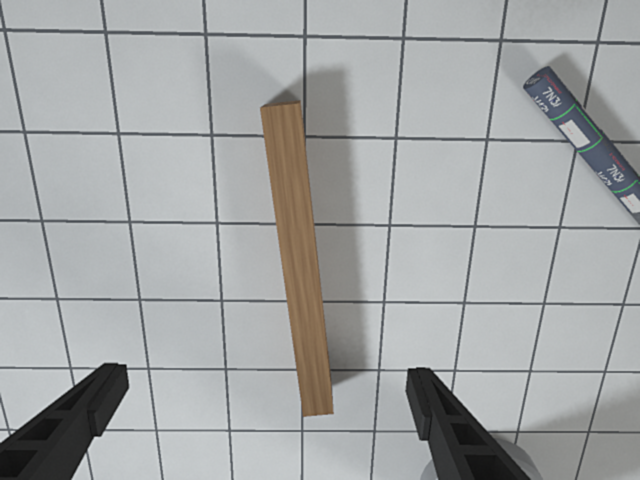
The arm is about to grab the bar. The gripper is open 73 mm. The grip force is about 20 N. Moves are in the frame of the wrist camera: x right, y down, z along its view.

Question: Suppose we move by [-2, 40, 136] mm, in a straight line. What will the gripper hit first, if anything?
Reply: Nothing

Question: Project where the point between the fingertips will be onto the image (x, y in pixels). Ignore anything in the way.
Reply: [291, 376]

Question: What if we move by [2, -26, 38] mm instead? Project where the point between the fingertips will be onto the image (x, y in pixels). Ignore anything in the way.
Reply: [286, 268]

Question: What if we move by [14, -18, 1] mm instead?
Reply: [320, 309]
